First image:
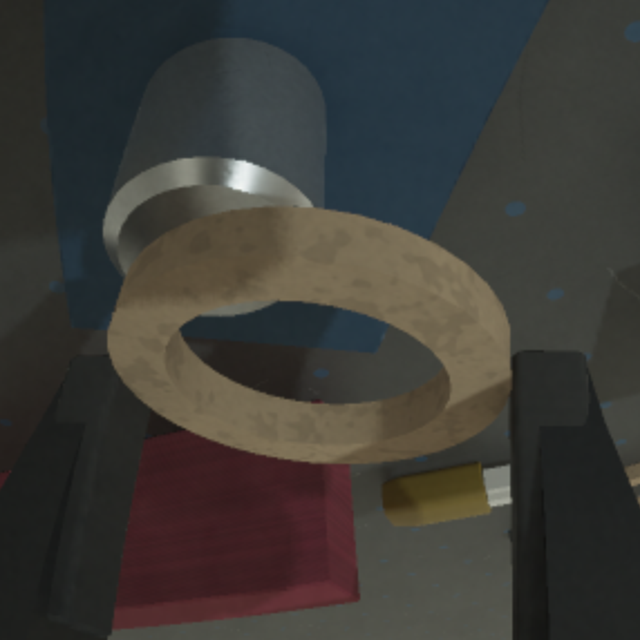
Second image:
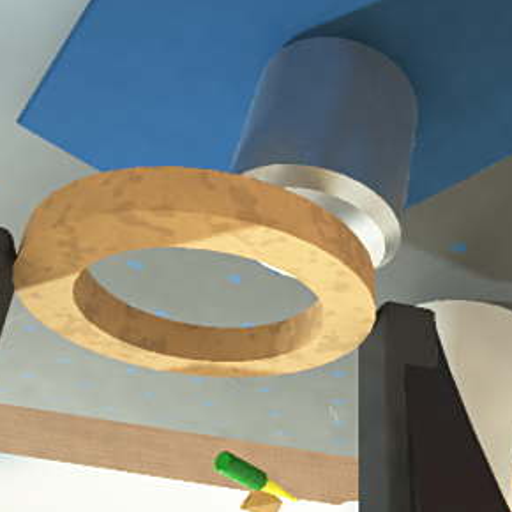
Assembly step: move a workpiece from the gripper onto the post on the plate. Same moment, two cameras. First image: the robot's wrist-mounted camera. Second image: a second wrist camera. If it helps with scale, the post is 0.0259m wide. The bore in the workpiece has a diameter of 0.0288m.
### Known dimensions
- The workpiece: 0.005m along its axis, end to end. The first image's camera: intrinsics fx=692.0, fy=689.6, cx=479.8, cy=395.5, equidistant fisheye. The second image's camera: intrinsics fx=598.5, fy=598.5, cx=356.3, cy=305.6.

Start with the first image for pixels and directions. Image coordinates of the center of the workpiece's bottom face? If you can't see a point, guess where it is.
[312, 340]
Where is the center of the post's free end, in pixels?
[210, 257]
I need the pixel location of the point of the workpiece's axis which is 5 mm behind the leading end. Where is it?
[306, 382]
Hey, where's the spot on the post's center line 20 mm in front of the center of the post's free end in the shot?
[195, 413]
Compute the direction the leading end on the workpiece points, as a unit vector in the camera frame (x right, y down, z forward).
[0.00, -0.88, 0.47]
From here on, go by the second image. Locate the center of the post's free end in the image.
[307, 239]
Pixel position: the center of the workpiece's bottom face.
[209, 276]
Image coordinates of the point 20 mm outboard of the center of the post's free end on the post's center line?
[277, 370]
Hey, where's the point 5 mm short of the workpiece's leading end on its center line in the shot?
[204, 312]
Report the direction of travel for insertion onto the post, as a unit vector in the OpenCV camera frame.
[0.14, -0.86, 0.49]
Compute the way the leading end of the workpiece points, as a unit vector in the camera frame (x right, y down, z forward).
[0.00, -0.88, 0.47]
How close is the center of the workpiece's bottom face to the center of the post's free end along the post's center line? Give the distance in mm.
11.6 mm
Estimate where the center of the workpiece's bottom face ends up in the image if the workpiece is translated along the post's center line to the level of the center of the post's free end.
[232, 202]
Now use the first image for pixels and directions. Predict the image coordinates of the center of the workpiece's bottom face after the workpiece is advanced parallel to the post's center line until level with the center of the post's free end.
[312, 256]
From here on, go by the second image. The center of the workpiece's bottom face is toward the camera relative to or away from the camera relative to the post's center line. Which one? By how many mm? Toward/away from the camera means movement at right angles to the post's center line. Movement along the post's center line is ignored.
Toward, 3.6 mm
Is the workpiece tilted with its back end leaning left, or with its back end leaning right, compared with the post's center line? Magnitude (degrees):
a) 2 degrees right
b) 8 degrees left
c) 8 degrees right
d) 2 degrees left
c
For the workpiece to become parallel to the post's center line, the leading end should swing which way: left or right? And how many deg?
Right, 8 degrees
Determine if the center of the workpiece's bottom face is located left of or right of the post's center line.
Left
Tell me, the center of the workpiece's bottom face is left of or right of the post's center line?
Left
